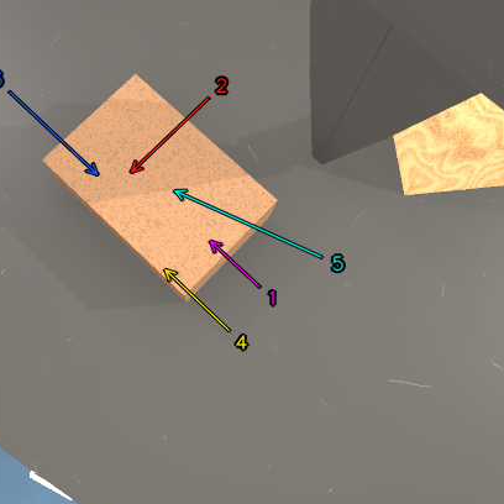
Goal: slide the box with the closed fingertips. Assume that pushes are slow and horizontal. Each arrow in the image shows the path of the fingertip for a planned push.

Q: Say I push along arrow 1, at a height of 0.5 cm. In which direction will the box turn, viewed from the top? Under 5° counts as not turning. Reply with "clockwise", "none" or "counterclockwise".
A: none
